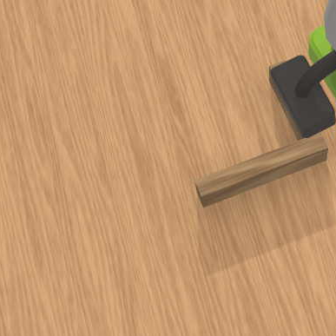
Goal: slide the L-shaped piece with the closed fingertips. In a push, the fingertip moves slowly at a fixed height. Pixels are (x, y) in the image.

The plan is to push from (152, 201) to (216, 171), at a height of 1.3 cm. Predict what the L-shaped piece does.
It slides along with almost no turn.
